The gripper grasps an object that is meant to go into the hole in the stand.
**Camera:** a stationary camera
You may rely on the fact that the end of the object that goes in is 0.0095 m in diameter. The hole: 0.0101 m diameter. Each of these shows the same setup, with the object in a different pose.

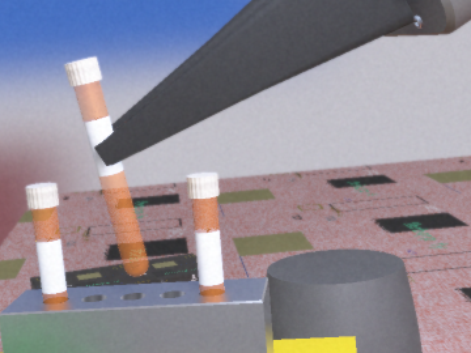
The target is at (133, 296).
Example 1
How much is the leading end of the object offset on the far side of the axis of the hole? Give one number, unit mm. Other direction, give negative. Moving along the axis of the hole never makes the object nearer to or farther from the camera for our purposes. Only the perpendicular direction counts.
-7
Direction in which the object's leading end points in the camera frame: [0.23, 0.94, 0.25]
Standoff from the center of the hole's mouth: 10 mm

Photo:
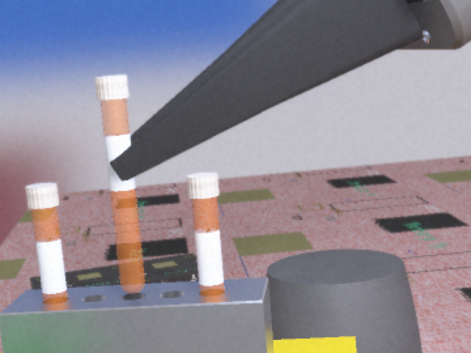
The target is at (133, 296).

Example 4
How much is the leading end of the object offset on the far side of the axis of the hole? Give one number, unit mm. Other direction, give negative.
-4
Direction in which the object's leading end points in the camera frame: [0.08, 0.97, 0.22]
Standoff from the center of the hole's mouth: 2 mm

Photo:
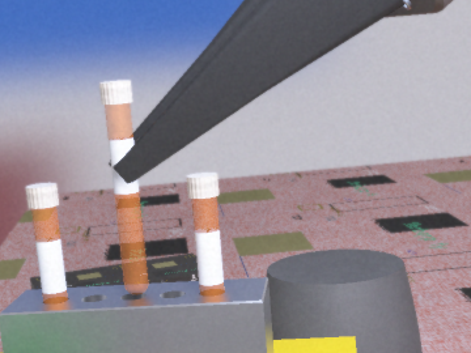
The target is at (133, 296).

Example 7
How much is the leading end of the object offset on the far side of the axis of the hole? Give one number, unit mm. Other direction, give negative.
+2
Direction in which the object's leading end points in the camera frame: [0.08, 0.97, 0.22]
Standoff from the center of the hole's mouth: 0 mm

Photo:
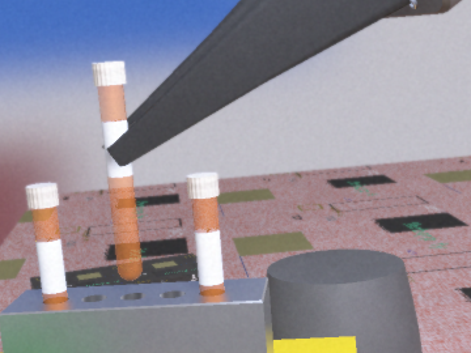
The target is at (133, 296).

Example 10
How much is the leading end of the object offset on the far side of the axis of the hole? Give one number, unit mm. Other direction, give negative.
-3
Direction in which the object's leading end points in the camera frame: [0.08, 0.97, 0.22]
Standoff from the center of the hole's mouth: 7 mm
